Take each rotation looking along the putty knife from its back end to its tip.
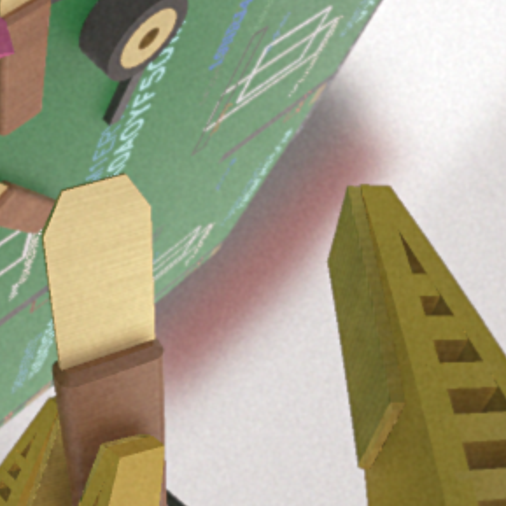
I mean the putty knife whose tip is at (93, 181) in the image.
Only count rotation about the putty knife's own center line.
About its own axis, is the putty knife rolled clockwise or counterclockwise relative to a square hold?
counterclockwise
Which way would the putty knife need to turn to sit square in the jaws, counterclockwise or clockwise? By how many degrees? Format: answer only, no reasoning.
18° clockwise
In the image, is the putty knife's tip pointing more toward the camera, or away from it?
toward
